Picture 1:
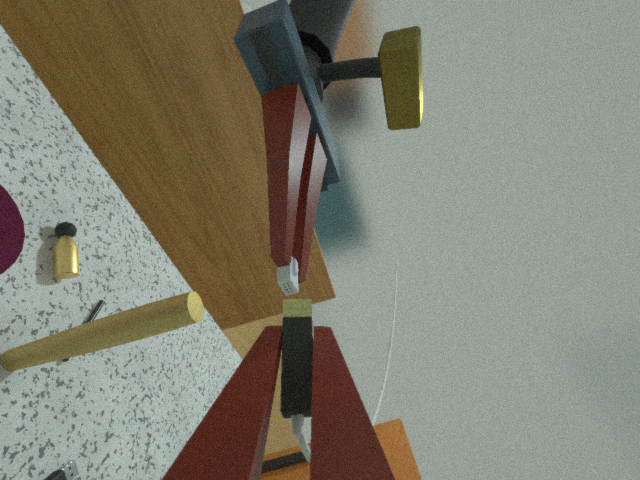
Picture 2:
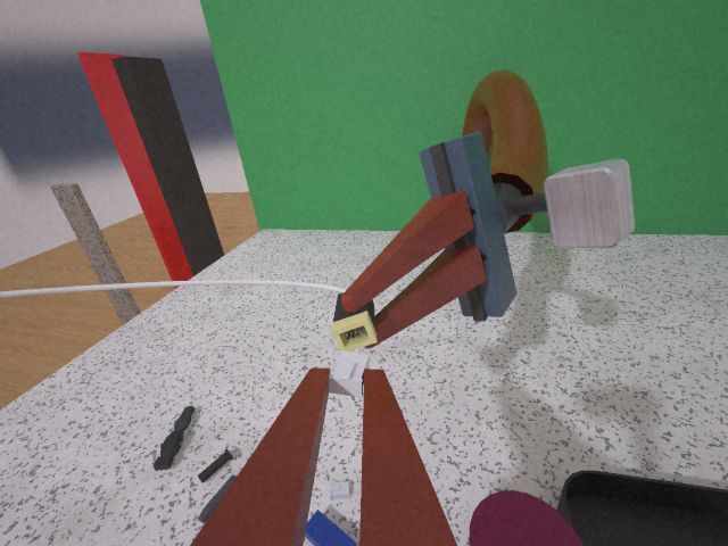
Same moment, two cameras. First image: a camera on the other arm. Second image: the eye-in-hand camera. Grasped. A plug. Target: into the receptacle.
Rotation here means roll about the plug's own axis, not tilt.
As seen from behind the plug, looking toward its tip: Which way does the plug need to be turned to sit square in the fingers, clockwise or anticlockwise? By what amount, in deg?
1° clockwise
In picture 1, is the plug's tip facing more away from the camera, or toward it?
Toward
